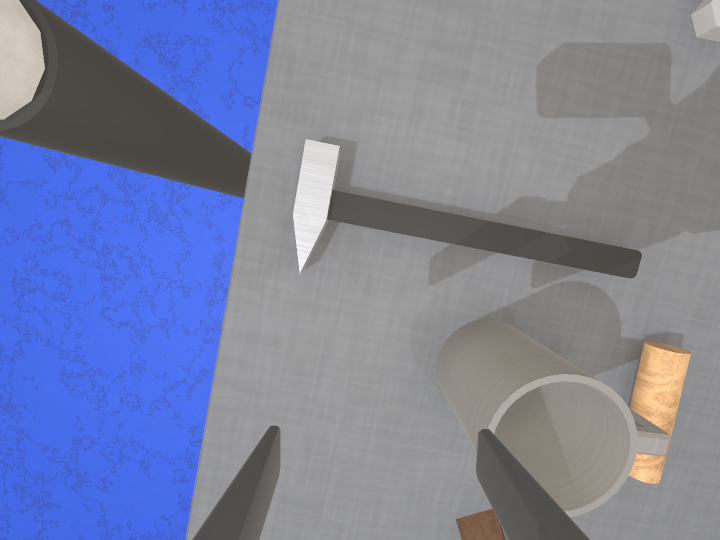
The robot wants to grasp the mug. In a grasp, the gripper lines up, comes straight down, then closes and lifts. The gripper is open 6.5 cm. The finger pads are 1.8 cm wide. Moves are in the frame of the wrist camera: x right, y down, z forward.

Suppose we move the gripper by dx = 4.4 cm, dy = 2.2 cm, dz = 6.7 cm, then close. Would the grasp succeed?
Yes

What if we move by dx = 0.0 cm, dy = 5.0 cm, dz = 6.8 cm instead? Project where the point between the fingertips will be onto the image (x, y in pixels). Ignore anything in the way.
(372, 481)

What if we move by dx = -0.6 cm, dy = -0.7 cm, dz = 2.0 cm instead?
(360, 406)

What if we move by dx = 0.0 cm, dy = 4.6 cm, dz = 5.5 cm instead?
(373, 490)

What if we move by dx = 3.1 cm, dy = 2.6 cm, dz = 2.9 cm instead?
(450, 477)
